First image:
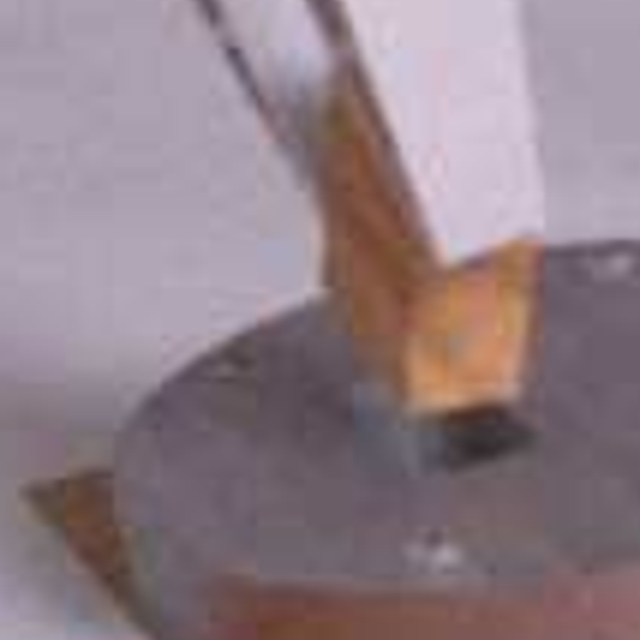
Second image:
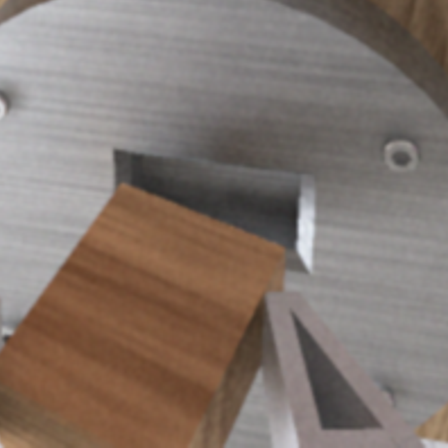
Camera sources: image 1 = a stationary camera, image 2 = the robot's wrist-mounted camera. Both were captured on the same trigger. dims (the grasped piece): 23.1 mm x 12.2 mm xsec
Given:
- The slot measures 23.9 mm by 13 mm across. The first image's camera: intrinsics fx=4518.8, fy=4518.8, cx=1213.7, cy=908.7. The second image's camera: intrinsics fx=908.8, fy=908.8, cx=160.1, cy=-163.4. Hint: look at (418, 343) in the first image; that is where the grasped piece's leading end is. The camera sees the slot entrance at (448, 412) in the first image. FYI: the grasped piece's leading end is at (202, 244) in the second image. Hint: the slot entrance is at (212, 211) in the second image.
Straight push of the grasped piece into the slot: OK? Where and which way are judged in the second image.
Not yet. Swing the grasped piece's rear end 15.7° right and 10.5° to the near side, pivoting on its leading end. Shift the grasped piece 1.7 mm to the far side. Then guide it straight in.
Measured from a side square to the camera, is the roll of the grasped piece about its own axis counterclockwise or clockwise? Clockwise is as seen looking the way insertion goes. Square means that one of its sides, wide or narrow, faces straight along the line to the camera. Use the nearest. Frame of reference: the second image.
counterclockwise
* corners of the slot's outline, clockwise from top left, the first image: (348, 392), (464, 358), (551, 432), (432, 468)
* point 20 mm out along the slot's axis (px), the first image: (413, 229)
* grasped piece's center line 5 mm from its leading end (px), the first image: (421, 302)
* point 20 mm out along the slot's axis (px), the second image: (187, 329)
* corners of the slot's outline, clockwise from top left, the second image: (127, 161), (300, 184), (296, 260), (129, 236)
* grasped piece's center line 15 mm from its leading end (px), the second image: (146, 341)
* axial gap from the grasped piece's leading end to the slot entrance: 8.2 mm
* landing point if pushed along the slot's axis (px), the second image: (211, 200)
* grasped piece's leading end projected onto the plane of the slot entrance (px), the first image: (433, 417)
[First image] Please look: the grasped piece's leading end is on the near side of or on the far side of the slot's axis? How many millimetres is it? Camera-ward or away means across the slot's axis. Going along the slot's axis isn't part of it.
0.6 mm to the near side
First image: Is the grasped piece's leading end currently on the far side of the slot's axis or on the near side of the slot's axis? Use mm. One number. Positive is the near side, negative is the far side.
0.6
